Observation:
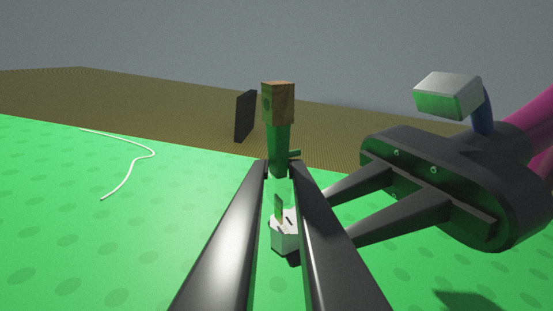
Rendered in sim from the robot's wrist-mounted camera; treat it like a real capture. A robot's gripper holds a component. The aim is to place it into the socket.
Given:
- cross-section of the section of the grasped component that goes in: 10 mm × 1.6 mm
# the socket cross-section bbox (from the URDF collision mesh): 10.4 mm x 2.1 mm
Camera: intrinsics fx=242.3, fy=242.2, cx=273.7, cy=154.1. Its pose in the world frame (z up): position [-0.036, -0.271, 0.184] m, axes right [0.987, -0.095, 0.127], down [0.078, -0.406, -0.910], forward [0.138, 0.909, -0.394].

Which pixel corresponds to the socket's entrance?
(289, 220)
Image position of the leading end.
(278, 220)
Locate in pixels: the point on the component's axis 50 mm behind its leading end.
(277, 151)
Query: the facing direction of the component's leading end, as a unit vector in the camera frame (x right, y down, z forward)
[0.01, 0.92, 0.40]
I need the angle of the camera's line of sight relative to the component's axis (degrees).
51.4°
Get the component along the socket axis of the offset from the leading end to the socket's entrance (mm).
3.8 mm
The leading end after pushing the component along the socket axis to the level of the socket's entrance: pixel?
(278, 225)
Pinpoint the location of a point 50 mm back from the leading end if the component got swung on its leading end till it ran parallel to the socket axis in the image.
(277, 151)
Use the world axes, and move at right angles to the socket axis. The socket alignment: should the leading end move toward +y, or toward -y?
+y
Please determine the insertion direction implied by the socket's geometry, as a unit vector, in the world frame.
[0.14, -0.01, -0.99]
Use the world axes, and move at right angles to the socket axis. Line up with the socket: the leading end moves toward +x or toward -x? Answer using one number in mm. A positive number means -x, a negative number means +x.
-7.6
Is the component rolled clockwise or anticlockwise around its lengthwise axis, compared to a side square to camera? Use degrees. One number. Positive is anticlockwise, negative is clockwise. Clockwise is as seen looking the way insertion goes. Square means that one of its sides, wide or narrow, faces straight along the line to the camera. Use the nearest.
25.9
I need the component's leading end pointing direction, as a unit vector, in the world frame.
[0.14, -0.01, -0.99]
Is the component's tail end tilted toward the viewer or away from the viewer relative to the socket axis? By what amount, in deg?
away, 0.1°
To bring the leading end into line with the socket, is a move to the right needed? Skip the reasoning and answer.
yes
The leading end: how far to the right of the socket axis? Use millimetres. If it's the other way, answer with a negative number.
-7.1
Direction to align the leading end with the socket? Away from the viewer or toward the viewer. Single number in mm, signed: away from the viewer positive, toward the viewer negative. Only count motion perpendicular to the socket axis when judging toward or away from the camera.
4.7
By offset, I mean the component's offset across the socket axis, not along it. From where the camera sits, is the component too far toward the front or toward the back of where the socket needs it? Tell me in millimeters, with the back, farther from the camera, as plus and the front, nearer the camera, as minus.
-4.7 mm
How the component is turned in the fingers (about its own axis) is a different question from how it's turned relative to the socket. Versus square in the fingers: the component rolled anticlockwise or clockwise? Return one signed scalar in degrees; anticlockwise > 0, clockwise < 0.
26.0
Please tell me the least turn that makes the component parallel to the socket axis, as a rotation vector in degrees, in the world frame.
[0, 0, 0]
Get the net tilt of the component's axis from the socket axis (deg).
0.3°
